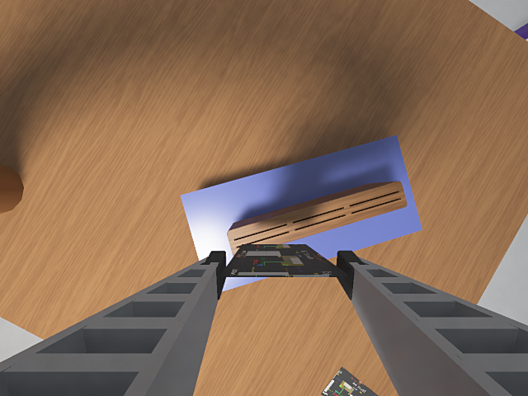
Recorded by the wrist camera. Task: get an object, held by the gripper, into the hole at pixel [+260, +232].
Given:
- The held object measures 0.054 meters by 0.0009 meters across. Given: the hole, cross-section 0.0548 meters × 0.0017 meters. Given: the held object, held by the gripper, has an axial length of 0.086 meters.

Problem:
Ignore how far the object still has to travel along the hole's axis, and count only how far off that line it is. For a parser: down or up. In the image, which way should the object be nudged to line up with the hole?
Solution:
up
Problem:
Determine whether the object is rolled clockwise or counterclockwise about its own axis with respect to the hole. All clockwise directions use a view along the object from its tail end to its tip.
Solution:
Clockwise
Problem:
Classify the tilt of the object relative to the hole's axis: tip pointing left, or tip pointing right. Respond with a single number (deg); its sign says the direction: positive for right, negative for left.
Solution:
3.2
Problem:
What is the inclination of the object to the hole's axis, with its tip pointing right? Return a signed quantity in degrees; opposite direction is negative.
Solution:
3.2
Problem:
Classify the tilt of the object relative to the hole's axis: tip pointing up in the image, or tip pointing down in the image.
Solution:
Down
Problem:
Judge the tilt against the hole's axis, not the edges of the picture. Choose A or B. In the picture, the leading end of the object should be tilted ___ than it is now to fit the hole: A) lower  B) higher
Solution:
B
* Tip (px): (274, 244)
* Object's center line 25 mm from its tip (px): (275, 250)
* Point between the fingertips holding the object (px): (281, 263)
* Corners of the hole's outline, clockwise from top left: (234, 239), (286, 223), (286, 225), (235, 240)
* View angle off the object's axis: 9.0 degrees
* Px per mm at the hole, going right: 1.0
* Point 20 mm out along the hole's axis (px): (261, 236)
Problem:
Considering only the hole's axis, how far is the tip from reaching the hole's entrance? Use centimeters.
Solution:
Unclear when looking along the axis: probably 1.70 to 3.80 cm. A look from the side would help.
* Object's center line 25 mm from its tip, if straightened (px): (277, 253)
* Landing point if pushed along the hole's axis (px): (270, 236)
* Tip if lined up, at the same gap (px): (262, 239)
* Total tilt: 6.7 degrees
